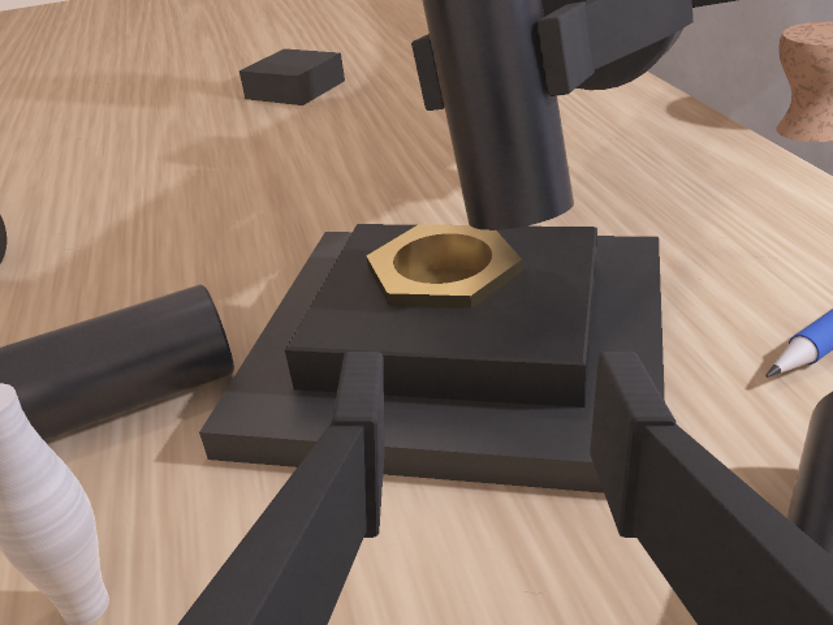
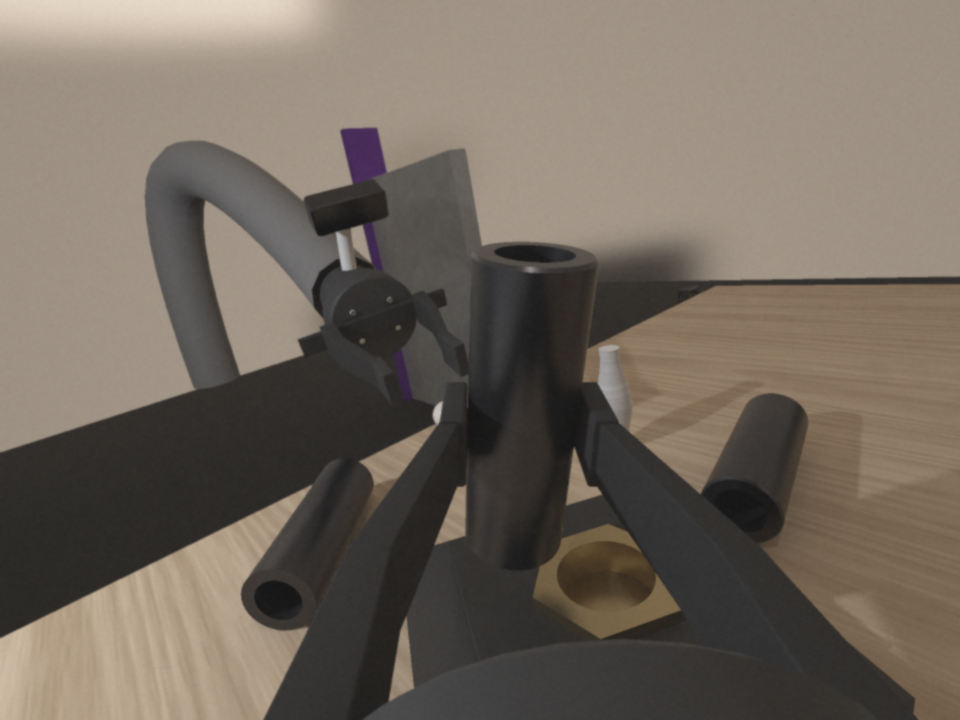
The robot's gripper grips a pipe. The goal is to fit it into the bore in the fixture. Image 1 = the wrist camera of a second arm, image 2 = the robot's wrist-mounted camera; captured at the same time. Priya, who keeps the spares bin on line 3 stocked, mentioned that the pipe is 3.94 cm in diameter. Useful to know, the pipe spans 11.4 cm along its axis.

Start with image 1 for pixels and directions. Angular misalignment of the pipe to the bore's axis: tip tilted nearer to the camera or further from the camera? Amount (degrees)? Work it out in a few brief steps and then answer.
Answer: If it were straight, the pipe would be seen about 63° from end-on
It's seen about 75° from end-on
Its rear end leans 75 - 63 = 12° further from the camera, so its tip points nearer to the camera
Answer: 12° nearer
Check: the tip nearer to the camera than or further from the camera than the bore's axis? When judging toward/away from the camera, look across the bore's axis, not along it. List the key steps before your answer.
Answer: Image 1: tip at (520, 212), bore at (442, 257)
Image 2: tip at (512, 531), bore at (604, 573)
Let g be the gap along the axis, d the offset away from image 1's camera, and s the offset to the right in image 1
s ≈ 31.2 mm
In image 1 it looks 13.8 mm out along the axis: 0.87 g + 0.49 d - 0.03 s = 13.8
In image 2 it looks 16.5 mm out along the axis: 0.74 g - 0.56 d - 0.37 s = 16.5
Solving: g = 25.9 mm, d = -15.9 mm
Answer: nearer
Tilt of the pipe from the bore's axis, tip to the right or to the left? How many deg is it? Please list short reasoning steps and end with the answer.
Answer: Tip at (520, 212)
50 mm back along its center line: (495, 75)
If it were straight, that would be at (515, 79)
The difference has a component of 18.9 px to the left
At about 2.94 px/mm, that's 18.9 / 2.94 = 6.4 mm
Its rear end leans asin(6.4 / 50) = 7° that way, so its tip points to the right
Answer: 7° right
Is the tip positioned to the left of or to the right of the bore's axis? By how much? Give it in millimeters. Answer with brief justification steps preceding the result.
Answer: Tip at (520, 212), bore at (442, 257)
Gap along the axis ≈ 25.7 mm
Pushed straight in, it lands at (522, 271)
Its miss has a component of 79.1 px to the right
Scale that way ≈ 2.54 px/mm
Offset = 79.1 / 2.54 = 31.1 mm
Answer: 31.1 mm right
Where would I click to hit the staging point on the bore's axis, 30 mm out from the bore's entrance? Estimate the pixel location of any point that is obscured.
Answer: (436, 189)
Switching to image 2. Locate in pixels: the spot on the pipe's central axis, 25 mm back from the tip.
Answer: (516, 482)
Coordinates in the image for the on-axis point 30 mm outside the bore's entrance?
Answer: (597, 512)
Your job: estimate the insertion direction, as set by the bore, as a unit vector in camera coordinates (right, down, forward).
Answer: [0.17, 0.94, 0.29]
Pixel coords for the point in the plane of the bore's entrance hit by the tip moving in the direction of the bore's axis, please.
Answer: (522, 582)
